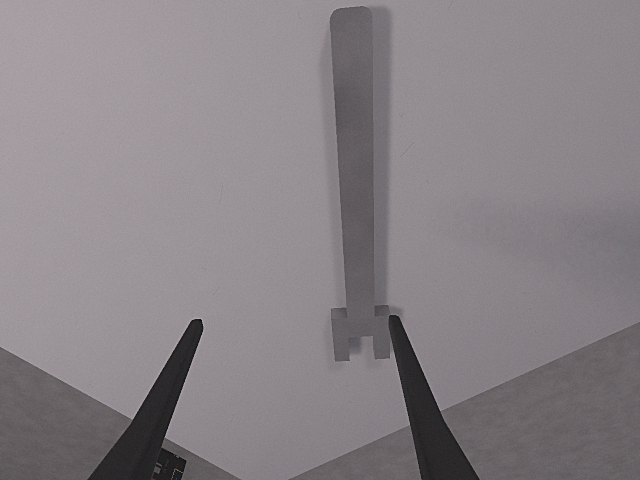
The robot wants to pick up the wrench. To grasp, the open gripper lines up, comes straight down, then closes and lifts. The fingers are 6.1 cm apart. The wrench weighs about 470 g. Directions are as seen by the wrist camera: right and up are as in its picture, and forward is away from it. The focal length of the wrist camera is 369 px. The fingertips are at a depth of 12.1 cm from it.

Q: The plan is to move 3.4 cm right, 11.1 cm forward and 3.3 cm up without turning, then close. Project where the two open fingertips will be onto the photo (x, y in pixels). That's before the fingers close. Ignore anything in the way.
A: [312, 231] and [409, 229]

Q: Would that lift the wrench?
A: Yes

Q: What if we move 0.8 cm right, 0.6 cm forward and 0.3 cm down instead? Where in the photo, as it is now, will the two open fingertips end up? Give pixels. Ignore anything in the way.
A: [230, 329] and [406, 325]

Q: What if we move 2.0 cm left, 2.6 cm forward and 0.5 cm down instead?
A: [173, 320] and [326, 317]
